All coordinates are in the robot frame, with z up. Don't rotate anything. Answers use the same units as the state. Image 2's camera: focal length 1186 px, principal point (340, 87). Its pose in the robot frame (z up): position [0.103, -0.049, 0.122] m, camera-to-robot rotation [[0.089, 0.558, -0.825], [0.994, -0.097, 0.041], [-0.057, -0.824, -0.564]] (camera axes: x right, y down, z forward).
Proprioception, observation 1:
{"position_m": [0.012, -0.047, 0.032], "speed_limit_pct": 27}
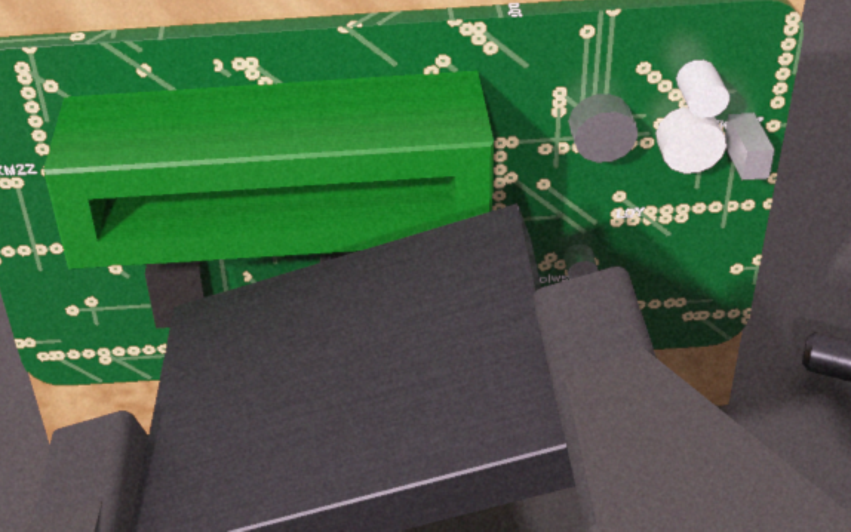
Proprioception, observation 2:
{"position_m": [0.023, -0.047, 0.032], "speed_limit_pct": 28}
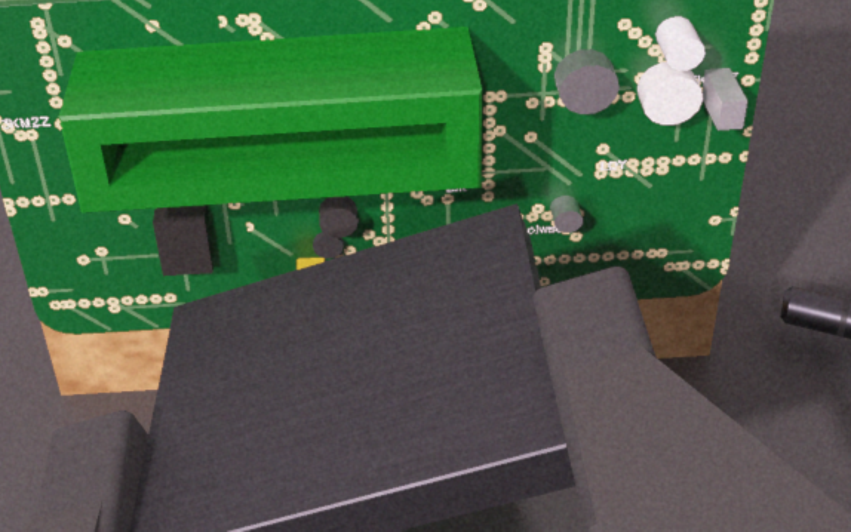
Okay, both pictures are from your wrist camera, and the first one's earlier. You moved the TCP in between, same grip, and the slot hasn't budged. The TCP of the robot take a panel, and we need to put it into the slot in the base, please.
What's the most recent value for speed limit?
28%
